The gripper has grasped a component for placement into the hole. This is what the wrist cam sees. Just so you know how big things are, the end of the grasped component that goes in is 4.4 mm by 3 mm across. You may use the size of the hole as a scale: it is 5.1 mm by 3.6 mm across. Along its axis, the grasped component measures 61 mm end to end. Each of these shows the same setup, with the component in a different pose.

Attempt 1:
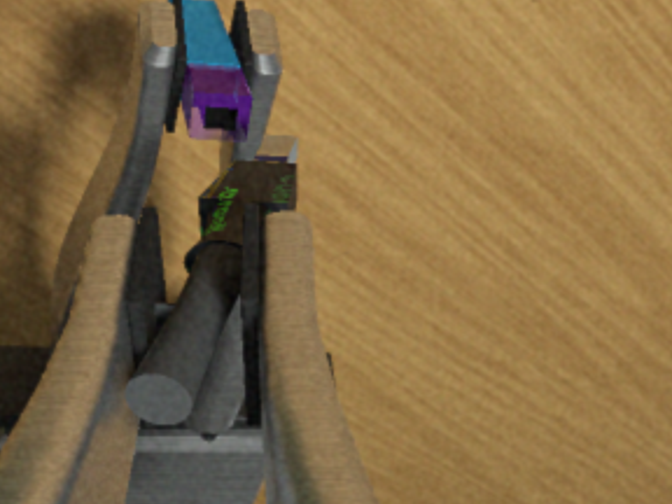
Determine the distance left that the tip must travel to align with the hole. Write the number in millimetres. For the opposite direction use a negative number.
7.3
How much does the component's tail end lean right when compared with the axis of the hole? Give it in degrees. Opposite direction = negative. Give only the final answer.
-19
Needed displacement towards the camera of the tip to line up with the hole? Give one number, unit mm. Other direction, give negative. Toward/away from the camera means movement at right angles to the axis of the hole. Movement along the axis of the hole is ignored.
-3.6
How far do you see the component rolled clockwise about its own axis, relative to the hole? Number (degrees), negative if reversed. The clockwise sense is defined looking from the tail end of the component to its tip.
-10
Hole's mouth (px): (220, 118)
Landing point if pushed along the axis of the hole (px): (257, 82)
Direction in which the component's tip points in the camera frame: [0.21, -0.52, 0.83]

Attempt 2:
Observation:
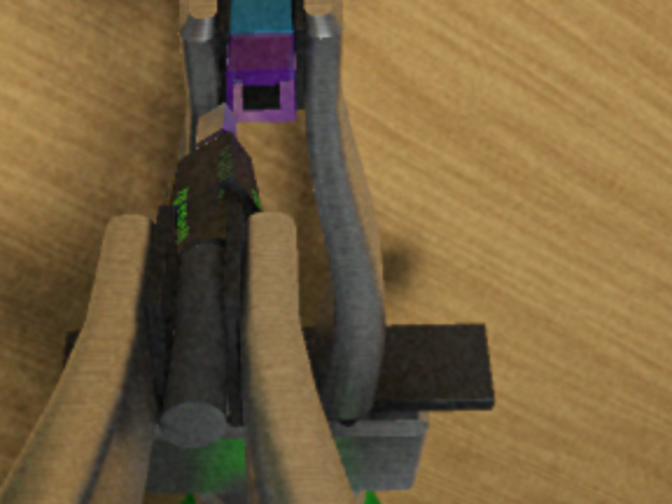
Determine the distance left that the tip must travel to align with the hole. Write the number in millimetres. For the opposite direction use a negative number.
-5.8
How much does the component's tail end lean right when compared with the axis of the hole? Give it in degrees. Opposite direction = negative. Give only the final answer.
0
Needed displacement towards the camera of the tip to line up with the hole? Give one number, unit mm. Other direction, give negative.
2.9
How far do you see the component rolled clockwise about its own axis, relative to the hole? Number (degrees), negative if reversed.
-32
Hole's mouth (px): (261, 97)
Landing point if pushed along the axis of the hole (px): (218, 114)
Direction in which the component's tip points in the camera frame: [0.01, -0.62, 0.79]

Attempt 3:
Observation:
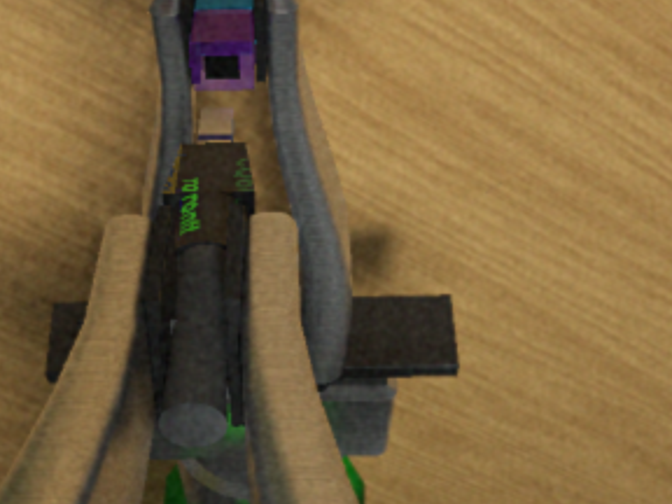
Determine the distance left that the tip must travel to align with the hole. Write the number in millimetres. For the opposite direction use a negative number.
0.0
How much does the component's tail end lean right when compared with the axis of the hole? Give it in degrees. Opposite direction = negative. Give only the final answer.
0
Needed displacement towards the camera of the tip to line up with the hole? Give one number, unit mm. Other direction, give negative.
0.0
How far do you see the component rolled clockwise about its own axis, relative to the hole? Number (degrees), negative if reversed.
0
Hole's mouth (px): (222, 67)
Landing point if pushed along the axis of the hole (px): (222, 67)
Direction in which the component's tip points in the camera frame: [0.01, -0.62, 0.79]

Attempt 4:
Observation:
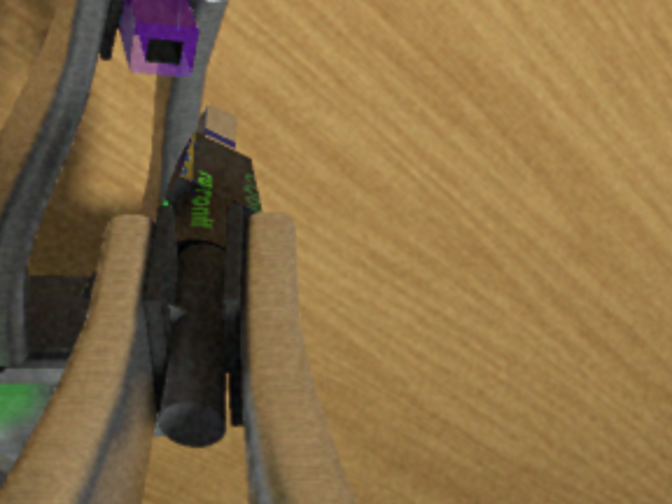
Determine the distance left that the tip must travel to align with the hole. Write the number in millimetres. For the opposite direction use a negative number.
4.1
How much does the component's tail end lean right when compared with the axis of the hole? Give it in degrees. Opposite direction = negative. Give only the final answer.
-12
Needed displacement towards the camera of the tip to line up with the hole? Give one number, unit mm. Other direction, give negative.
4.1
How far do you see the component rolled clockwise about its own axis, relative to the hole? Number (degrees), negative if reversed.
17
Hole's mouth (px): (164, 51)
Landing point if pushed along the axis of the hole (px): (199, 66)
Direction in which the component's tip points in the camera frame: [0.01, -0.62, 0.79]

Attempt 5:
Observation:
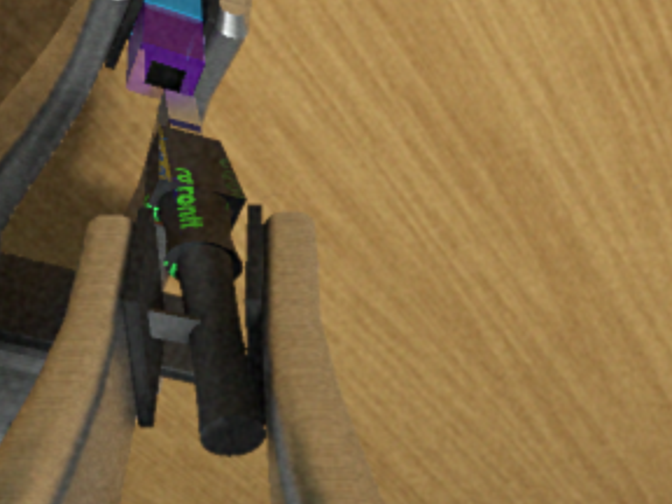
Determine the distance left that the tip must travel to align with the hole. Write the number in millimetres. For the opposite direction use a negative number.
1.5
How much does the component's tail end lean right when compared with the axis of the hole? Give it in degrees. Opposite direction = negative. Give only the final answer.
4
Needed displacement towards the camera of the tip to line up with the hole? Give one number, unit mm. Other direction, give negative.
-0.3
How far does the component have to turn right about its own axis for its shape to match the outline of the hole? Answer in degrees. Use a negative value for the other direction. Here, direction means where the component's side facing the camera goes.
0
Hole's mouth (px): (165, 77)
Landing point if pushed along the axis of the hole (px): (175, 75)
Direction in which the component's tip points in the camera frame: [-0.14, -0.67, 0.73]

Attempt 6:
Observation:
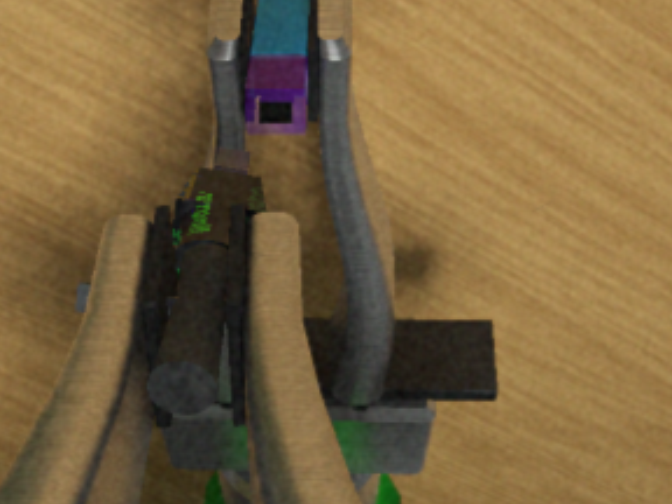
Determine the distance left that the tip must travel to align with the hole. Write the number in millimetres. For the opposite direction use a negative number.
-5.3
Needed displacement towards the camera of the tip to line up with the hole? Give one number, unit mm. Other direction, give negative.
-1.6
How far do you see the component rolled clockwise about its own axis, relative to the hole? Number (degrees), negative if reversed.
10
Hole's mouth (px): (275, 113)
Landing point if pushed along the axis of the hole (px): (242, 99)
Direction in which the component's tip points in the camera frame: [0.06, -0.47, 0.88]

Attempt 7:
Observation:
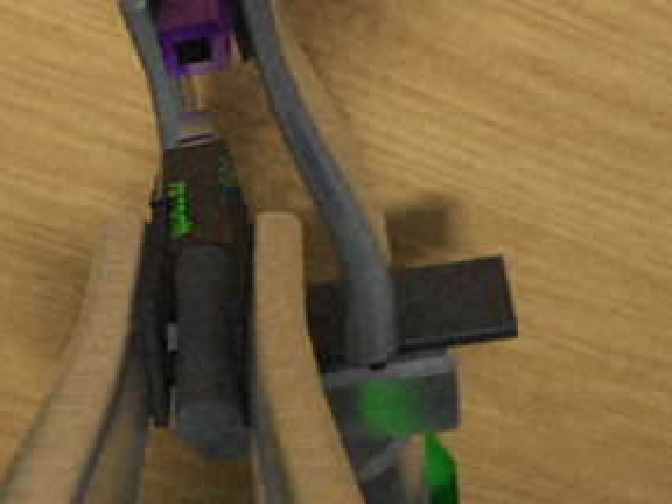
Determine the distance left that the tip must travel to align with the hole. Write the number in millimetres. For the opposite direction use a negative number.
1.8
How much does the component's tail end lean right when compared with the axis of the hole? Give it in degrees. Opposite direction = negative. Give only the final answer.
4
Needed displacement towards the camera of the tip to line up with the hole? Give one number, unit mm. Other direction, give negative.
3.2
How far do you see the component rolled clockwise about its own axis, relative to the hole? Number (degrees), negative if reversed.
1
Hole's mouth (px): (192, 51)
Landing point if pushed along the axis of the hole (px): (202, 73)
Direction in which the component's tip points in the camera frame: [-0.06, -0.61, 0.79]

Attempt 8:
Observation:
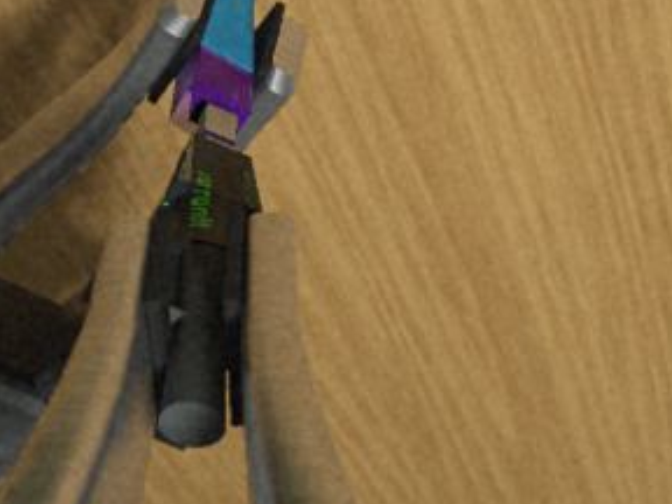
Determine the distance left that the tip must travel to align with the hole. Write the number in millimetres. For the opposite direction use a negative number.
1.1
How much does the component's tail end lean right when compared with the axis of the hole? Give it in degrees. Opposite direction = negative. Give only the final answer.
0
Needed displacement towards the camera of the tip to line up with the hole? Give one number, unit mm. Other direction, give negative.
-2.0
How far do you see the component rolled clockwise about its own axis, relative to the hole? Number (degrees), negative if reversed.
-5
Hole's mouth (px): (210, 117)
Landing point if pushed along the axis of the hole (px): (218, 106)
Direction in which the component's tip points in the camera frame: [0.01, -0.62, 0.79]
